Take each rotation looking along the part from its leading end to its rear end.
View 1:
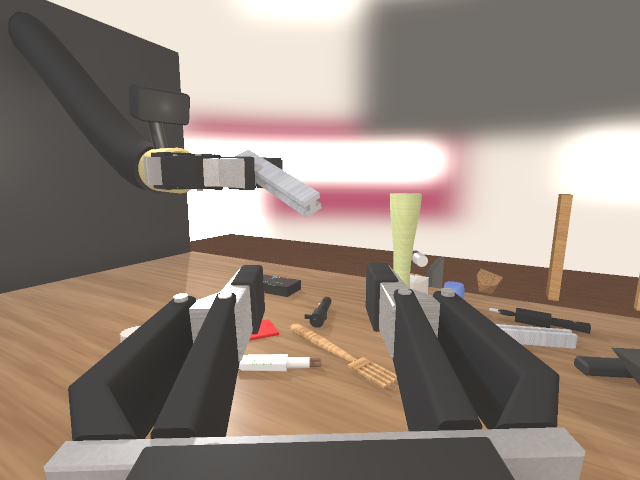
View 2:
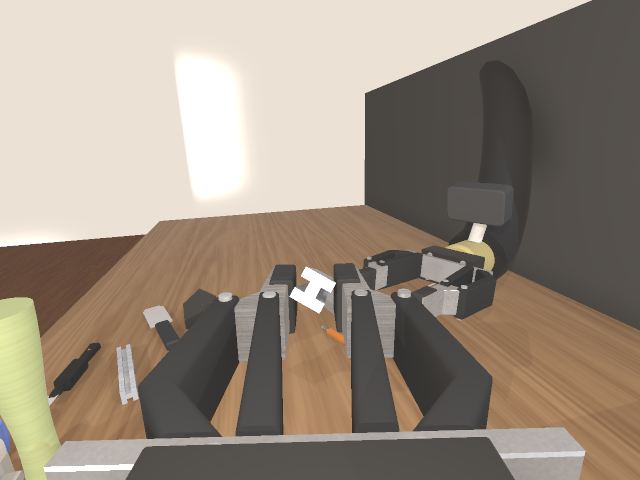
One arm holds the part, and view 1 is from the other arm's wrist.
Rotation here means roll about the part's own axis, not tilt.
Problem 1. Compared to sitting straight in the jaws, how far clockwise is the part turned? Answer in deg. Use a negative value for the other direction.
-30
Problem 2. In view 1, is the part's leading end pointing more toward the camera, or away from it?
Toward
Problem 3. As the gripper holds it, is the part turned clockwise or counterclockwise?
Counterclockwise
